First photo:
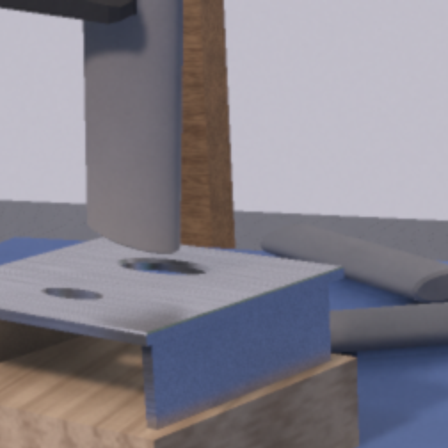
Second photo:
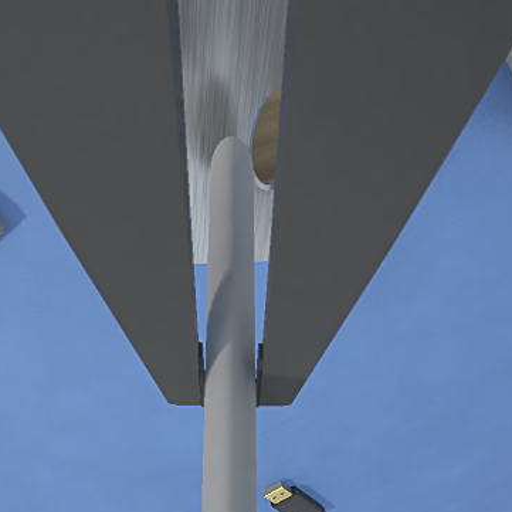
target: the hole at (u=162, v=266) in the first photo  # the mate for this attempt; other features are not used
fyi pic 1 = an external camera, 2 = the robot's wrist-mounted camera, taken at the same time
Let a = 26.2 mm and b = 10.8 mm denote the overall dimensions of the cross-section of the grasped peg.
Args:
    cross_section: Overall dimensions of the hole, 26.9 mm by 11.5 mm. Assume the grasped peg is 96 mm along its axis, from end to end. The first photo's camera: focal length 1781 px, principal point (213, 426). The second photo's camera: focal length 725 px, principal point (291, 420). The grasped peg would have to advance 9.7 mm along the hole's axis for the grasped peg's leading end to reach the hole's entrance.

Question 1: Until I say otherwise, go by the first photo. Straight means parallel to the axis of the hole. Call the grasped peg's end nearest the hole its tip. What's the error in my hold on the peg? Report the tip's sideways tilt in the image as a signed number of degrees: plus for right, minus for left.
-3.2°

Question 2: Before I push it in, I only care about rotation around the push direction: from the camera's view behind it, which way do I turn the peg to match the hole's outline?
Clockwise

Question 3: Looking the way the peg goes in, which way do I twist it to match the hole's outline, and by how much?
Clockwise, 6.0°

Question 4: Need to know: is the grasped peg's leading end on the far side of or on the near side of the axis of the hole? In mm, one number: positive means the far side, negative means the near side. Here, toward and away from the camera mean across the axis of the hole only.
-11.5

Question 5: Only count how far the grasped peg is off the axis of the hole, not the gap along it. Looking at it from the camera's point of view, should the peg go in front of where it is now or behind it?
behind

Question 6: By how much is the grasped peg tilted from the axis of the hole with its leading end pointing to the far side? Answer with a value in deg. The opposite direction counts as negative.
+16.5
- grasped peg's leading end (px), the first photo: (133, 238)
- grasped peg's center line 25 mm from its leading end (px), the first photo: (132, 142)
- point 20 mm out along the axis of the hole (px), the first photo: (158, 185)
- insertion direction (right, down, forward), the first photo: [0.05, 0.95, 0.31]
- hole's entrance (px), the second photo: (275, 142)
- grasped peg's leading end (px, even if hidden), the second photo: (231, 173)
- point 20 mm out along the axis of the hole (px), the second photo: (293, 187)
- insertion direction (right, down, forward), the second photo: [-0.24, -0.77, 0.59]
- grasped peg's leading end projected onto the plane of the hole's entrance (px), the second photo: (224, 152)
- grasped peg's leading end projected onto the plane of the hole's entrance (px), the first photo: (135, 278)

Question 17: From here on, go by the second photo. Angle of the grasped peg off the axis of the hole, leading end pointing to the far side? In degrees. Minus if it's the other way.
-8.5

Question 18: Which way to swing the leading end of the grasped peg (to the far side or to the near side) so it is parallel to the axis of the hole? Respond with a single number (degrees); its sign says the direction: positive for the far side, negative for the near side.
+8.5
